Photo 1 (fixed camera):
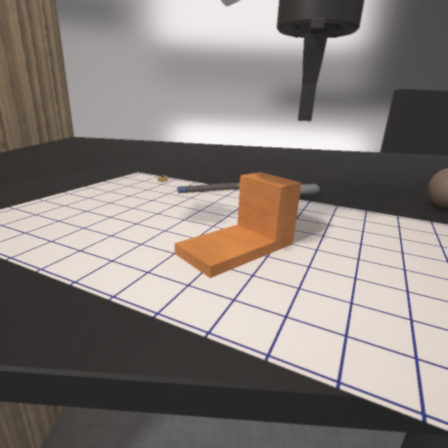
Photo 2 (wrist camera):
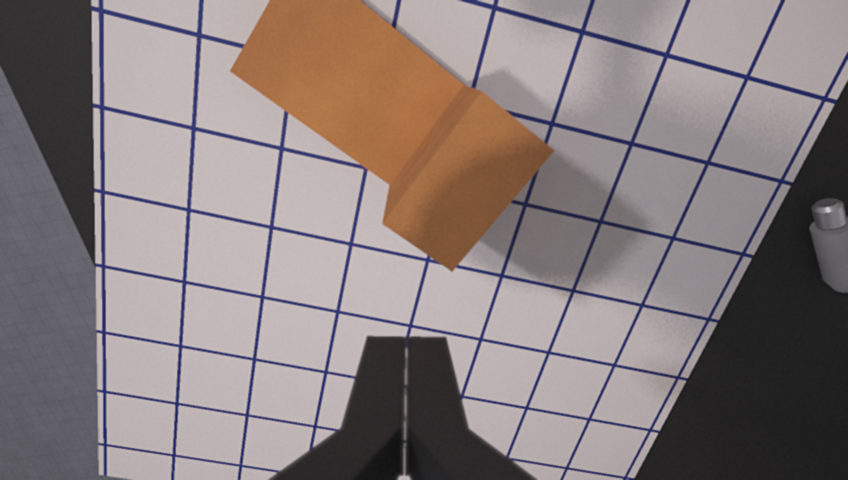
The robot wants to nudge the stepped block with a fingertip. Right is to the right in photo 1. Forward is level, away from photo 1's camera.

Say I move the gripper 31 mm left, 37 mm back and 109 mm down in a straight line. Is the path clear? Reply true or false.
true
